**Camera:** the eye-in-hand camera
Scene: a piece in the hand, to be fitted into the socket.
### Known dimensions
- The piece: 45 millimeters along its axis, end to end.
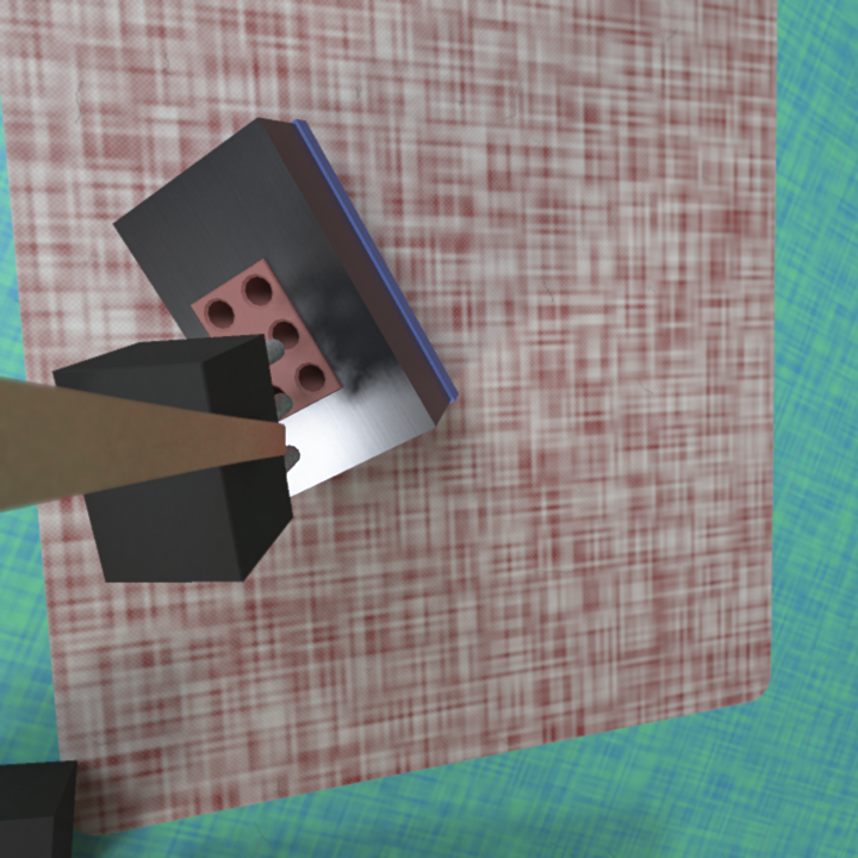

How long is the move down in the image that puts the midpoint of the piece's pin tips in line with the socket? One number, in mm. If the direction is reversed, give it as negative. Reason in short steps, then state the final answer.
Leading end at (257, 404), socket at (265, 347)
Gap along the axis ≈ 17.9 mm
Pushed straight in, it lands at (288, 381)
Its miss has a component of 33.6 px down in the image
Scale that way ≈ 3.96 px/mm
Offset = 33.6 / 3.96 = 8.5 mm
=> -8.5

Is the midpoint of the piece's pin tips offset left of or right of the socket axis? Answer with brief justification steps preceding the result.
Leading end at (257, 404), socket at (265, 347)
Gap along the axis ≈ 17.9 mm
Pushed straight in, it lands at (288, 381)
Its miss has a component of 20.6 px right
Scale that way ≈ 3.83 px/mm
Offset = 20.6 / 3.83 = 5.4 mm
=> right

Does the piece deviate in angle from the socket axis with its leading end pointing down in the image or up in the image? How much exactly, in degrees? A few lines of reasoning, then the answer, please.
Leading end at (257, 404)
30 mm back along its center line: (193, 449)
If it were straight, that would be at (185, 456)
The difference has a component of 7.8 px up in the image
At about 5.15 px/mm, that's 7.8 / 5.15 = 1.5 mm
Its tail end leans asin(1.5 / 30) = 3° that way, so its leading end points down in the image
=> down, 3°

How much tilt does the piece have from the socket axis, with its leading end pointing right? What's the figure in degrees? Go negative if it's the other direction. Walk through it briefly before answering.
Leading end at (257, 404)
30 mm back along its center line: (193, 449)
If it were straight, that would be at (185, 456)
The difference has a component of 9.3 px right
At about 5.06 px/mm, that's 9.3 / 5.06 = 1.8 mm
Its tail end leans asin(1.8 / 30) = 3° that way, so its leading end points left
=> -3

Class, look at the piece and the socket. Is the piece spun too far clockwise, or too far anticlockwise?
clockwise

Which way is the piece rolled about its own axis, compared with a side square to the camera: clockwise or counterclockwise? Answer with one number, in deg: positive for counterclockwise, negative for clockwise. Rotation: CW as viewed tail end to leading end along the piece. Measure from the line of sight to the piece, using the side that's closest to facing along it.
-30

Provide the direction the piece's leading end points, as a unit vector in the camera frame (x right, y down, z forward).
[0.14, -0.30, 0.94]
